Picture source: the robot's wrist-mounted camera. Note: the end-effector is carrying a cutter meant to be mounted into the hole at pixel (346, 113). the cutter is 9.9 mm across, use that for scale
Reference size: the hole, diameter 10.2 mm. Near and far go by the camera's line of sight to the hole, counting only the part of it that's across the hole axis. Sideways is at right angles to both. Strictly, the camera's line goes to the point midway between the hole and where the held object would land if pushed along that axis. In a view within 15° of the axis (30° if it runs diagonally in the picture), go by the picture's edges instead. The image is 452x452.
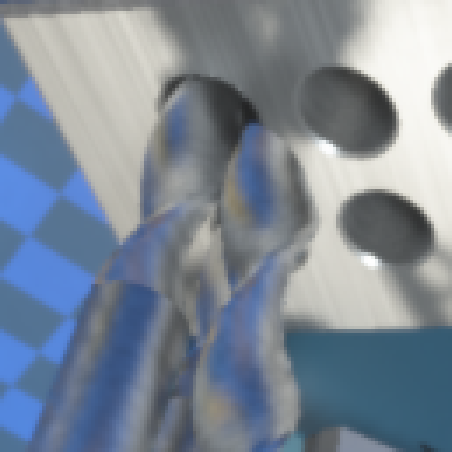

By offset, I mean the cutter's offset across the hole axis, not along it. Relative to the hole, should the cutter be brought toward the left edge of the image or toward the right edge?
It should be brought toward the right edge.
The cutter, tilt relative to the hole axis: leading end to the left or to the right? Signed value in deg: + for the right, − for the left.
-7
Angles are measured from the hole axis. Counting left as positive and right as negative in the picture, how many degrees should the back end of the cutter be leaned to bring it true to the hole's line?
7°
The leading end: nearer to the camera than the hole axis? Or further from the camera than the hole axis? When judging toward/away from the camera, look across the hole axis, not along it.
Further
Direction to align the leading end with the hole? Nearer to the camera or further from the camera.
Nearer
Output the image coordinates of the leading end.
(277, 162)
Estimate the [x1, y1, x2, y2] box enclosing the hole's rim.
[297, 69, 395, 155]
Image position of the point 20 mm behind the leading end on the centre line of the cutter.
(259, 305)
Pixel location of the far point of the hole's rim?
(334, 150)
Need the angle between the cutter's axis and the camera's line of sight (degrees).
42
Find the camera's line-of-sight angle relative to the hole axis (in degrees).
39
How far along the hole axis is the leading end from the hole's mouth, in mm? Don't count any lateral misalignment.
6.3 mm
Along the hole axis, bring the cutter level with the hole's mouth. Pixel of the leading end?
(290, 123)
